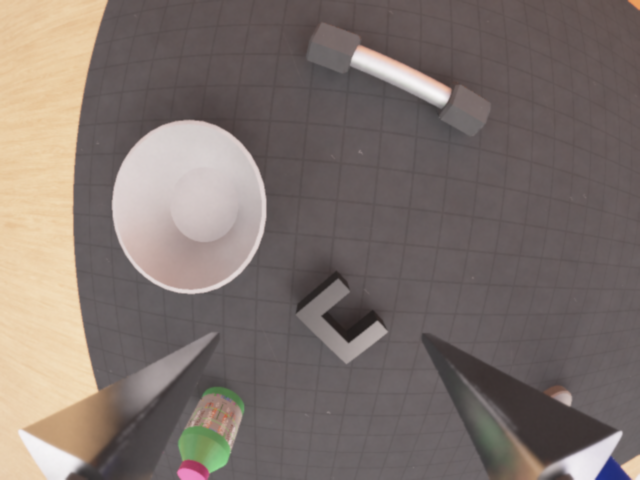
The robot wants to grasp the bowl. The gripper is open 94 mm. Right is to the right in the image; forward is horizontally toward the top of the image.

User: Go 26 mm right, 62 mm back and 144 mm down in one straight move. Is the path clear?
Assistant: Yes
